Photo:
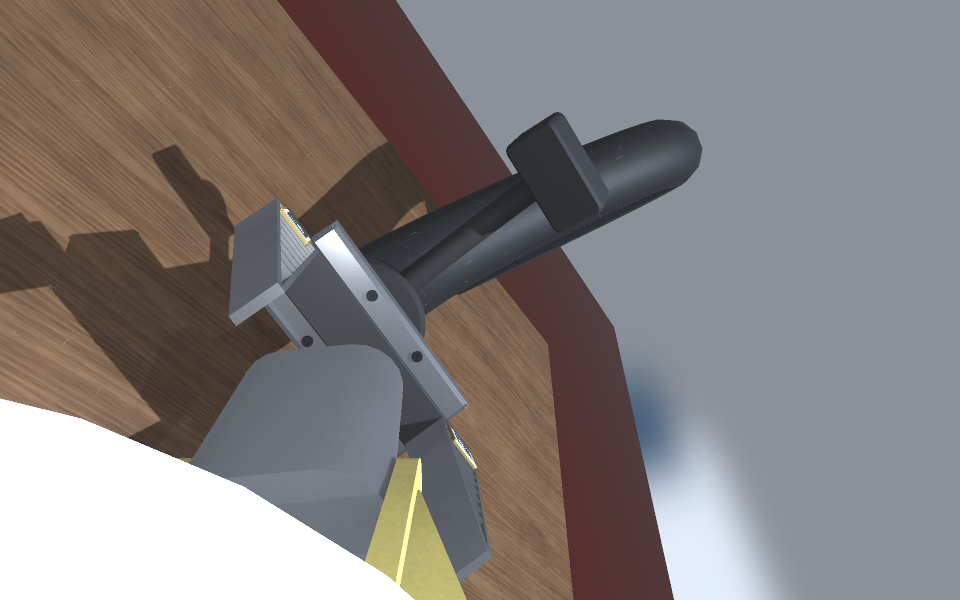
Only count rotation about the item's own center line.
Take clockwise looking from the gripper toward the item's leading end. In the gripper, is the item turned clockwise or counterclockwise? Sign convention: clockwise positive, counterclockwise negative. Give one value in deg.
-4
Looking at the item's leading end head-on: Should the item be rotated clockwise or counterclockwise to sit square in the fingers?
counterclockwise
